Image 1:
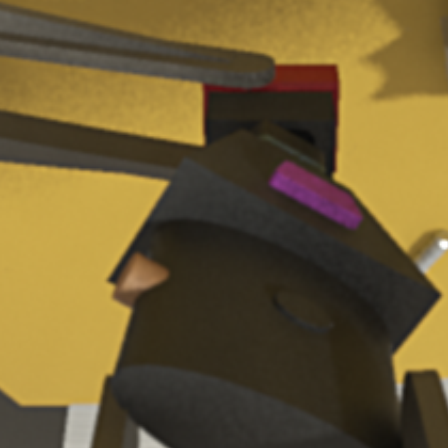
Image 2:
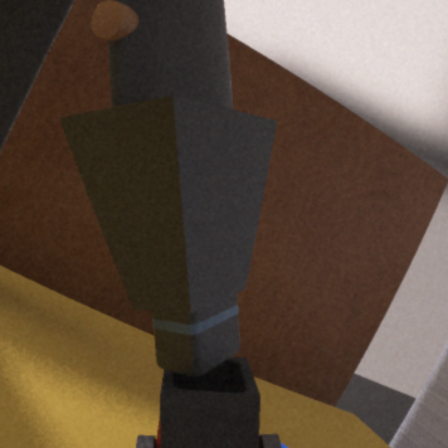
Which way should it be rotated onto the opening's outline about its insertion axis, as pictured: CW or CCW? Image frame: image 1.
CCW

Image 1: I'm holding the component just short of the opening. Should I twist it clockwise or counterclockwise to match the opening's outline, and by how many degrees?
Counterclockwise, 31 degrees.

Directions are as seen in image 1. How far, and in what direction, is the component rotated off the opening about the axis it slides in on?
31 degrees clockwise

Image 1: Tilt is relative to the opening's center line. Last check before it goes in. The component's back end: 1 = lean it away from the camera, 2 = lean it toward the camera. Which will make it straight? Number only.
1

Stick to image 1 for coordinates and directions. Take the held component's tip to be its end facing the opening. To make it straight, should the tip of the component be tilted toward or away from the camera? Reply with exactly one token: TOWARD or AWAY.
TOWARD

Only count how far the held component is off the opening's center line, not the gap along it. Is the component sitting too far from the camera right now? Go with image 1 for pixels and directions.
No

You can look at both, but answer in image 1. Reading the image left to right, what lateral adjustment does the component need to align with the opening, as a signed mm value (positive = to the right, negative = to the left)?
-1.7 mm
